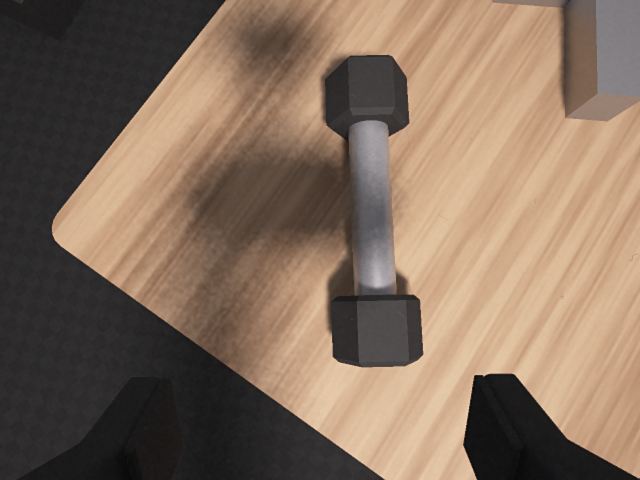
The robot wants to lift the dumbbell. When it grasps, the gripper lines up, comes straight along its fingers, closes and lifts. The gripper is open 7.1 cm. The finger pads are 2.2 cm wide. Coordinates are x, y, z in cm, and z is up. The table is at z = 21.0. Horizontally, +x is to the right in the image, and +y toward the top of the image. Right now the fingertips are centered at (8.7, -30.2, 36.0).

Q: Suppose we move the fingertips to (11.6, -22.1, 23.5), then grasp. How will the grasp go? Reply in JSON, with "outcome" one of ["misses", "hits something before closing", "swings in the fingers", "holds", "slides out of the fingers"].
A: {"outcome": "holds"}

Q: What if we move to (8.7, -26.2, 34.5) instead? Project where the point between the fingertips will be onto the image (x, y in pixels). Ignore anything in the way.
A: (322, 257)

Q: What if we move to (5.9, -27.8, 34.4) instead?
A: (228, 312)

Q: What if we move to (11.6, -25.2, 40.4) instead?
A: (511, 150)

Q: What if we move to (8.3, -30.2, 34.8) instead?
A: (308, 400)

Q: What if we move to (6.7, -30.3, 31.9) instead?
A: (265, 384)

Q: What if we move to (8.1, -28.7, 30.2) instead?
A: (307, 331)

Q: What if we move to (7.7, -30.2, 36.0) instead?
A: (282, 411)

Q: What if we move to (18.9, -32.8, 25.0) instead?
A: (525, 407)
